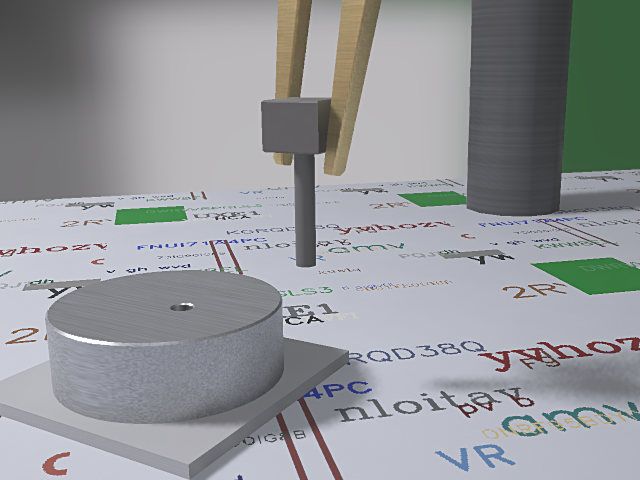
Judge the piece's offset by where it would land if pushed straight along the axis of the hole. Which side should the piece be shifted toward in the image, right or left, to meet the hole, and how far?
Left, 36 mm
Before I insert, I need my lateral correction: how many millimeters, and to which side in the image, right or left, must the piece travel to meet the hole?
36 mm, left
